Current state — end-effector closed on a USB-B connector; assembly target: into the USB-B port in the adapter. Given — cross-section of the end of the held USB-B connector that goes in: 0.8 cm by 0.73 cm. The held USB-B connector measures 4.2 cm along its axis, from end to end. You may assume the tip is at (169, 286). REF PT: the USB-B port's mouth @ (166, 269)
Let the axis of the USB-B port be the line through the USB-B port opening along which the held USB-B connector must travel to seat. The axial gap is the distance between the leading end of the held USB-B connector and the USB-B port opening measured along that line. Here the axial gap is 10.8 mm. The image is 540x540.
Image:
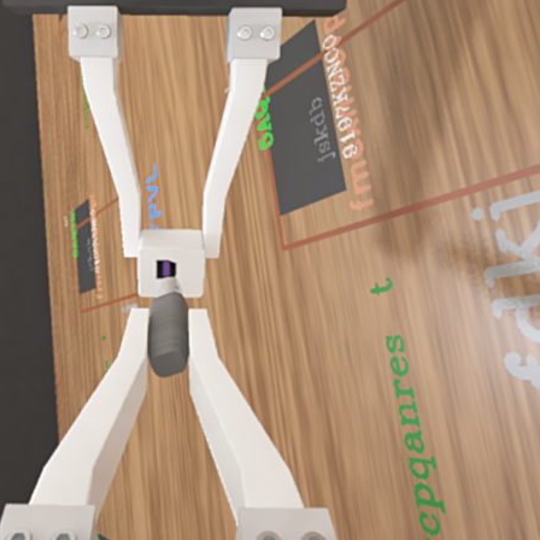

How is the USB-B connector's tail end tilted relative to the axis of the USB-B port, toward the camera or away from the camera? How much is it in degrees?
Away, 2 degrees
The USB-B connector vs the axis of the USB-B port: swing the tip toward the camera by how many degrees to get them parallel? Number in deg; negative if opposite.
-2
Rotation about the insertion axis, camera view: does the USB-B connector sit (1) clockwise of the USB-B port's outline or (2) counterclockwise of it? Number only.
2
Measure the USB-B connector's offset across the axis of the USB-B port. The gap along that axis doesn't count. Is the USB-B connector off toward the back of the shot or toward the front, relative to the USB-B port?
Toward the back
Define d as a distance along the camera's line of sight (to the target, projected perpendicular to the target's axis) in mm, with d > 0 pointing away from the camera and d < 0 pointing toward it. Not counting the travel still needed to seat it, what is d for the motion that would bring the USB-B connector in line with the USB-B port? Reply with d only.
-0.8
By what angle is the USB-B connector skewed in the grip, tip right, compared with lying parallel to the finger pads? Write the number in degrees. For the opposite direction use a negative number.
0
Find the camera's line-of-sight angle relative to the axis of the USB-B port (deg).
29 degrees
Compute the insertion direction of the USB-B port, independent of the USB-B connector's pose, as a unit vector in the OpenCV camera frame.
[0.01, -0.42, 0.91]
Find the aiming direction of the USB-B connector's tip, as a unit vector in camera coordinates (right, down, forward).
[0.01, -0.45, 0.89]
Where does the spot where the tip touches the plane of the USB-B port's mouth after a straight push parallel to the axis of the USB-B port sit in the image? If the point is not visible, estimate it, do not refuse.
(170, 271)
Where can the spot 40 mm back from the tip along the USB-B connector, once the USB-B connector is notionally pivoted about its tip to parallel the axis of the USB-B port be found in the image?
(169, 356)
